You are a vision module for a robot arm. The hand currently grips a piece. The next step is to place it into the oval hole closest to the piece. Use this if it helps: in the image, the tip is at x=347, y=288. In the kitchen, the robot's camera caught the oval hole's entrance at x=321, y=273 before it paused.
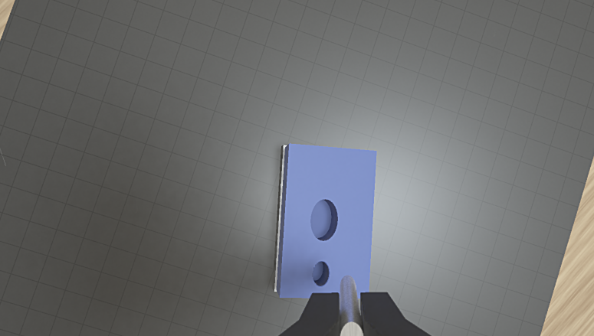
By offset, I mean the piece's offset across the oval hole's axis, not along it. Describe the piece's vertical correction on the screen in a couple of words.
Move it down
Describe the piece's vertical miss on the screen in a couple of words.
Too far up
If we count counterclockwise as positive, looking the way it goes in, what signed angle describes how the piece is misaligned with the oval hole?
5.1°
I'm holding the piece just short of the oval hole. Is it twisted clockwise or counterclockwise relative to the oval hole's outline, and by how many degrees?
Counterclockwise, 5.1 degrees.
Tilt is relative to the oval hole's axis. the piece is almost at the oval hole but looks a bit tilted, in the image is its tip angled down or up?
its tip is angled up.
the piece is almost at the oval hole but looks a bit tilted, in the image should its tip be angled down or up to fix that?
its tip should be angled down.
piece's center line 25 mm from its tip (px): x=349, y=305
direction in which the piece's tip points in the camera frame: [0.05, -0.02, 1.00]
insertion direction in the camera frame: [-0.20, 0.01, 0.98]
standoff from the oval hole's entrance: 41.1 mm
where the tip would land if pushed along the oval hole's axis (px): x=327, y=271
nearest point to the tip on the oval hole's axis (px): x=340, y=291
